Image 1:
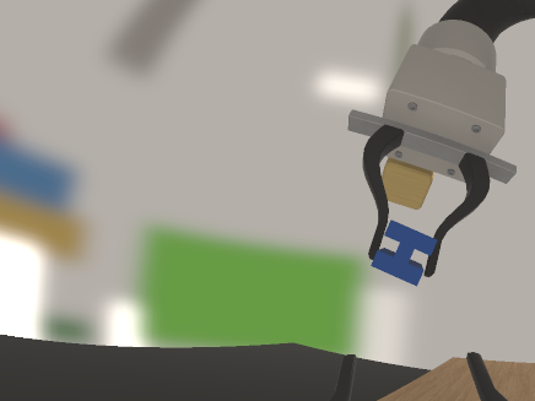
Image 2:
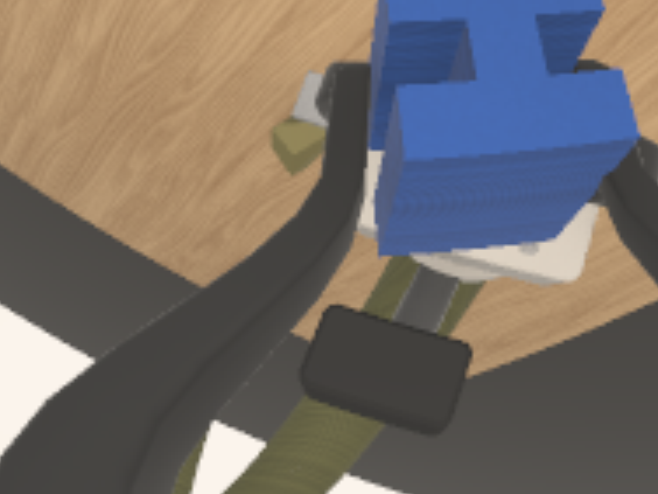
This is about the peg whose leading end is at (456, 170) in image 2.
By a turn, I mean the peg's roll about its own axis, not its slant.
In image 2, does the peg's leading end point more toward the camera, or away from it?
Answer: away

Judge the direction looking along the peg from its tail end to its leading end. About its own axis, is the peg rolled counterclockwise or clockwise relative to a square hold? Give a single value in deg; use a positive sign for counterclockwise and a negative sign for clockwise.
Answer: 6
